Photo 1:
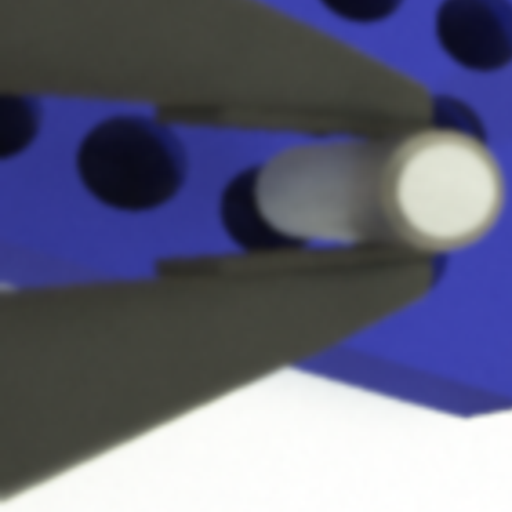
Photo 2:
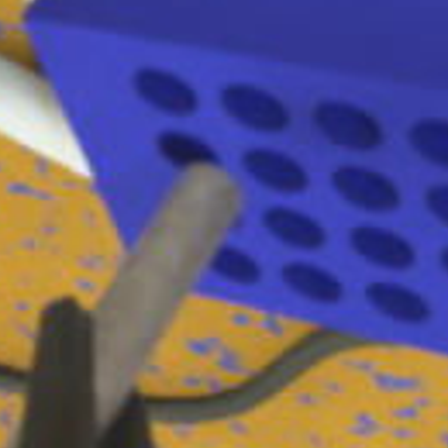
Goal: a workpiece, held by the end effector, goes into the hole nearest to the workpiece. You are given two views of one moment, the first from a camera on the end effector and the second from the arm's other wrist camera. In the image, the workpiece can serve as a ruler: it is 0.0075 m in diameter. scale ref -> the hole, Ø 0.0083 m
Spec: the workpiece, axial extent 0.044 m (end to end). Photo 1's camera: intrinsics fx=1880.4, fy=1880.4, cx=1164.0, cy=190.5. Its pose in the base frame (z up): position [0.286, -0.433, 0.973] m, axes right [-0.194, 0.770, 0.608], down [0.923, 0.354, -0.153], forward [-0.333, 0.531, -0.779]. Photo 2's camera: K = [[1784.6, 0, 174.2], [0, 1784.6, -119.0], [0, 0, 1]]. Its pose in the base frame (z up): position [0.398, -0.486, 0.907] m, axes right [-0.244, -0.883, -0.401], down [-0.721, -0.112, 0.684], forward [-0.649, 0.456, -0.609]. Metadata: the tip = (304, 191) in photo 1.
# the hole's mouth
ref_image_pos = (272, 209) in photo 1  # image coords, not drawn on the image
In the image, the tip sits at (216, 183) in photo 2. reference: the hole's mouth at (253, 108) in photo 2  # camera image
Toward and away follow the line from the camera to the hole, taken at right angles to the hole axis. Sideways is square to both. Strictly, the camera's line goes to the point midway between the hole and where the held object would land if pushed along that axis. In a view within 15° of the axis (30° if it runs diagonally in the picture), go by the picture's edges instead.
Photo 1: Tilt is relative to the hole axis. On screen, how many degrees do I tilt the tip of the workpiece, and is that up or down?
5.9°, down
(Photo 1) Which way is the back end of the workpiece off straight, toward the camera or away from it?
Toward the camera, by 7.1°.
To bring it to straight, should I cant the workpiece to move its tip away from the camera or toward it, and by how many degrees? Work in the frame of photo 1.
Tip toward the camera, 7.1°
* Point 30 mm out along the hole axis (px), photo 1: (368, 150)
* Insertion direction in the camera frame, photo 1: [-0.61, 0.15, 0.78]
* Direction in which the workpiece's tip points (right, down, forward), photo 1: [-0.58, 0.00, 0.82]
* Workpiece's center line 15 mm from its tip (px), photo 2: (153, 283)
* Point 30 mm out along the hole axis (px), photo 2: (143, 333)
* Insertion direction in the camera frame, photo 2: [0.40, -0.68, 0.61]
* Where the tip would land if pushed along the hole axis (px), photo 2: (252, 108)
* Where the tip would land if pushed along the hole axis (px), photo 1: (273, 209)
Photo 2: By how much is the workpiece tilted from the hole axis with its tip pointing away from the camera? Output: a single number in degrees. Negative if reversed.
7.8
